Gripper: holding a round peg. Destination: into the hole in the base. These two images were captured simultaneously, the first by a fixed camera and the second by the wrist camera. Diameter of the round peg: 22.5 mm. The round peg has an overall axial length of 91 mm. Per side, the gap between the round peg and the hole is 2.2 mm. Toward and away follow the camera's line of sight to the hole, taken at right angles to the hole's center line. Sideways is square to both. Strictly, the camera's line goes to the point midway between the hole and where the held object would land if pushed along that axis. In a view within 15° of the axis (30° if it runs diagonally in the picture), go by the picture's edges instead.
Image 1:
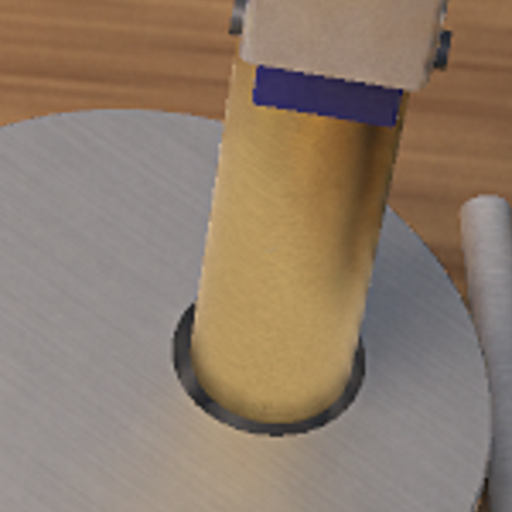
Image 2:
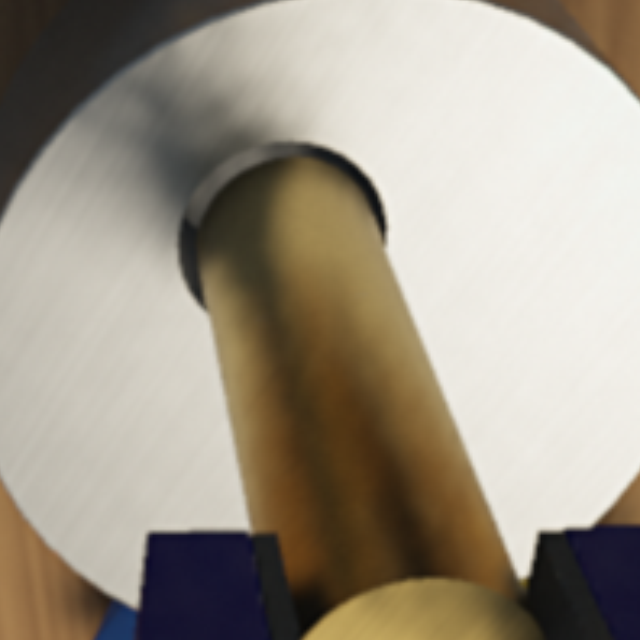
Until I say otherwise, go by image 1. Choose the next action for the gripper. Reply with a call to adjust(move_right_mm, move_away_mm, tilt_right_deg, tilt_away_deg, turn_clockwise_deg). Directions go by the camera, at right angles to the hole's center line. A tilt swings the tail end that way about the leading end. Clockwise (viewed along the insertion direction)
adjust(-0.3, 0.2, 0, 0, 0)
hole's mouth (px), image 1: [269, 355]
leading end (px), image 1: [271, 356]
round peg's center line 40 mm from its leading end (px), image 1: [303, 177]
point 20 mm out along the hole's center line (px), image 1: [284, 268]
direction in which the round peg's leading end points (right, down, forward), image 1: [-0.06, 0.65, 0.76]
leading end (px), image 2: [284, 241]
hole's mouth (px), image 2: [282, 243]
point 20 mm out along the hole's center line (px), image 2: [303, 313]
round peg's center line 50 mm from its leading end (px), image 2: [343, 441]
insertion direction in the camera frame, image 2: [-0.01, -0.61, 0.79]
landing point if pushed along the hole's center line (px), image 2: [284, 241]
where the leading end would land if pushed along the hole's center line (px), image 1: [271, 356]
